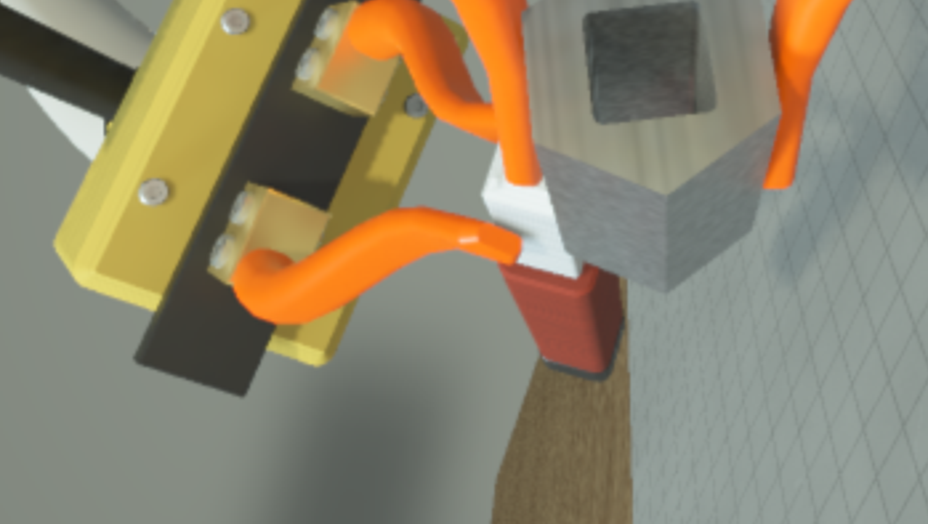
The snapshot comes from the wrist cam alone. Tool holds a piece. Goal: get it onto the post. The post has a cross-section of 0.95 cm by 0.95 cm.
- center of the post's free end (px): (534, 162)
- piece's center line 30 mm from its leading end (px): (649, 80)
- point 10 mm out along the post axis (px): (525, 130)
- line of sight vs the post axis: 19 deg
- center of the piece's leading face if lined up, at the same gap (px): (533, 161)
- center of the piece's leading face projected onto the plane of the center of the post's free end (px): (652, 191)
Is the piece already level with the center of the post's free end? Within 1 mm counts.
yes
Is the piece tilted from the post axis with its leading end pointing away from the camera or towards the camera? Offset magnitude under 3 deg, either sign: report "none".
none
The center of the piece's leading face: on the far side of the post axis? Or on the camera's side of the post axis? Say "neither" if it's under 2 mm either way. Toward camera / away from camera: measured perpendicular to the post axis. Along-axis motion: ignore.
camera's side
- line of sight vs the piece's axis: 18 deg
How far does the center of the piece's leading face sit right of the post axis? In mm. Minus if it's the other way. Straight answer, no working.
12.0
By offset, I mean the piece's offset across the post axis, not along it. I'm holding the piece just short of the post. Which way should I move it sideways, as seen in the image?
Left.
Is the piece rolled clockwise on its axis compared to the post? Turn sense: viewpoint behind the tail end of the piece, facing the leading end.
no
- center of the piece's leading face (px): (652, 190)
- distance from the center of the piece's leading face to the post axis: 13.1 mm
